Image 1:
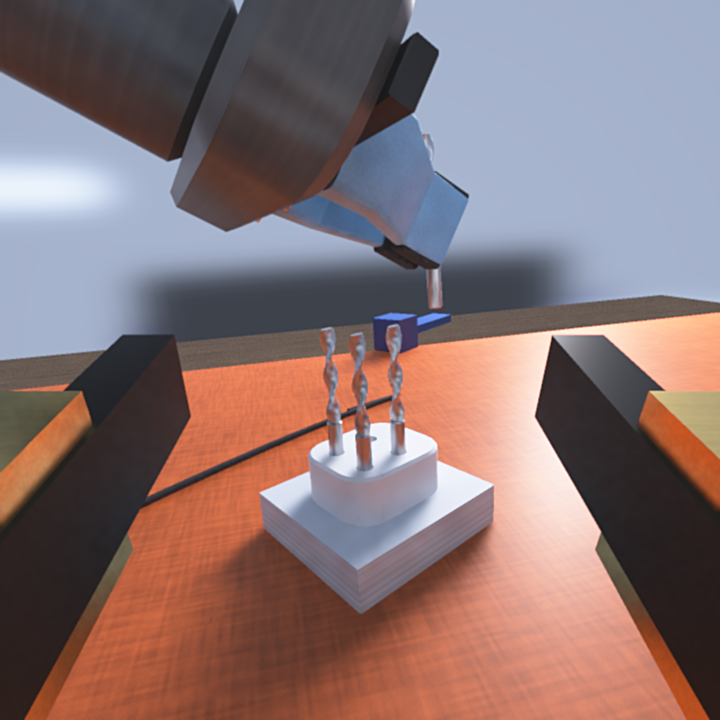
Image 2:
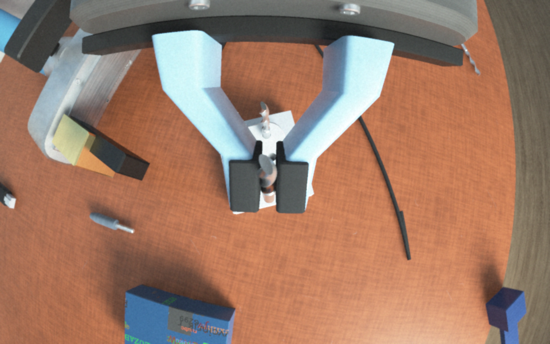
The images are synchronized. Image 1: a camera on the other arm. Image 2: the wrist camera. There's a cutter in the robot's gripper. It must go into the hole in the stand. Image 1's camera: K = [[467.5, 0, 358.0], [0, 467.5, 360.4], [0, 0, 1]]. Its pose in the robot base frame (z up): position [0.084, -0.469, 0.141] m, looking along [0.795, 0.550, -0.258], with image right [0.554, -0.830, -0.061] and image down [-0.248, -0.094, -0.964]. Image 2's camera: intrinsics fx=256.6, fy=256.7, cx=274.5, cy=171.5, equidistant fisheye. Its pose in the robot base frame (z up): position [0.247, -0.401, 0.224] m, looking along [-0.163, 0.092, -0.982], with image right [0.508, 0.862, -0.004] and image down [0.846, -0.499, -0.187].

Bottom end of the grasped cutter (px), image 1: (435, 307)
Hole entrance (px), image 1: (369, 439)
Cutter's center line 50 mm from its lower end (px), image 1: (427, 157)
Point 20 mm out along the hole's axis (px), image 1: (366, 385)
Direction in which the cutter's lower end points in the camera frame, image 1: [0.10, 0.96, 0.26]
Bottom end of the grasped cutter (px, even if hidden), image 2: (269, 197)
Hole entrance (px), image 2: (272, 157)
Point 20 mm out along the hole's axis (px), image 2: (271, 147)
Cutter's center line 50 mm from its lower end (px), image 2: (266, 171)
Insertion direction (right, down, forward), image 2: [0.00, 0.19, 0.98]
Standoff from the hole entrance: 44.0 mm
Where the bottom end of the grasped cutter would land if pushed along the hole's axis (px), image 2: (271, 204)
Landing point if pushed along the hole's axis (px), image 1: (437, 421)
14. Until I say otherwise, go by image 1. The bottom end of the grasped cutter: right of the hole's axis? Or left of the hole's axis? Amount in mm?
Right, 25.3 mm
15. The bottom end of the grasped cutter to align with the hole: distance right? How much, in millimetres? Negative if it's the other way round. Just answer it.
-25.3
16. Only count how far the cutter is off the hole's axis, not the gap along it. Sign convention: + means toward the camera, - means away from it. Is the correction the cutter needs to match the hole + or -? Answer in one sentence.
The correction is +.
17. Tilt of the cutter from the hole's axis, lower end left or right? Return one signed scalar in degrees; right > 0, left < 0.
2
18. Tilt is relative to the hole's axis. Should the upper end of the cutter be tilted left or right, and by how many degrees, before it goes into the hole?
Right, 2 degrees
